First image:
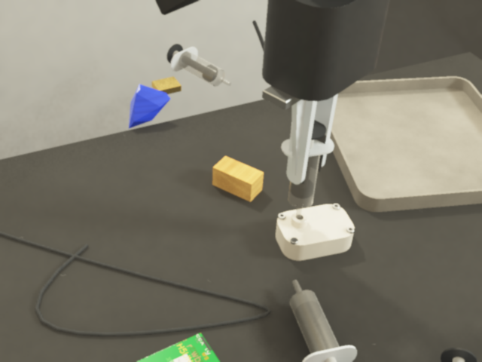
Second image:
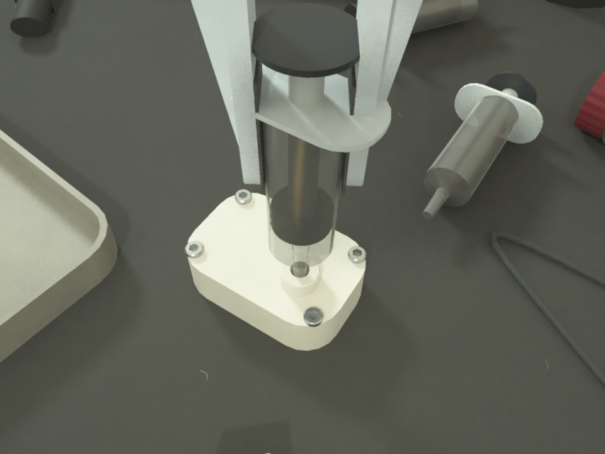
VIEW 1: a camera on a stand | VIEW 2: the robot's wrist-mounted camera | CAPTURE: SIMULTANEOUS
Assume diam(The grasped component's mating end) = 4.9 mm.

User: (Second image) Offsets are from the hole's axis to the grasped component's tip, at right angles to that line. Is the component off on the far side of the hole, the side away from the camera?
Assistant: No
